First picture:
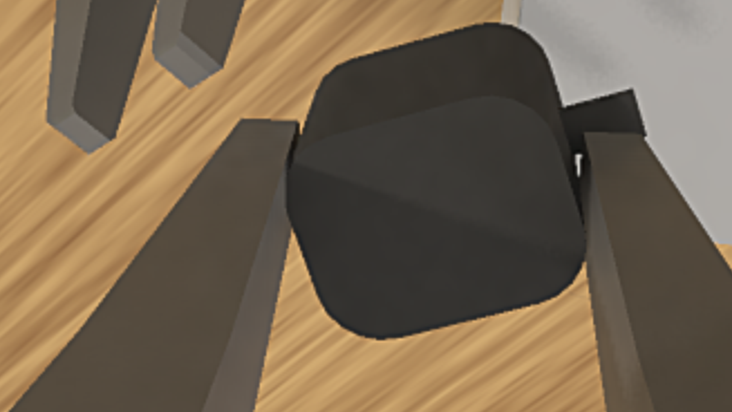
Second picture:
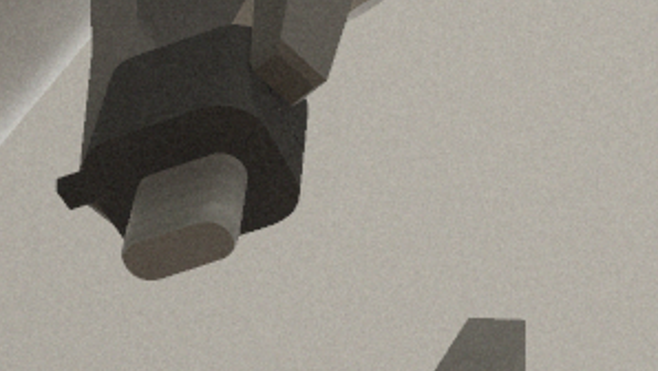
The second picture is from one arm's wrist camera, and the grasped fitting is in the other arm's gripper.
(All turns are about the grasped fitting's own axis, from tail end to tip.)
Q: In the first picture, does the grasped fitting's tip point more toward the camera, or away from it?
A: Away
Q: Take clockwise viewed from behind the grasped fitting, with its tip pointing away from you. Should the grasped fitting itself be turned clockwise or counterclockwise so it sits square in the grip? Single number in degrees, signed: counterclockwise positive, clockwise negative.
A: -19
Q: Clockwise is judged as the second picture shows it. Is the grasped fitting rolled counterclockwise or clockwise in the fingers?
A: Clockwise
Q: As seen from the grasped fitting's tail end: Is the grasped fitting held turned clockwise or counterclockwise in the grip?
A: Counterclockwise
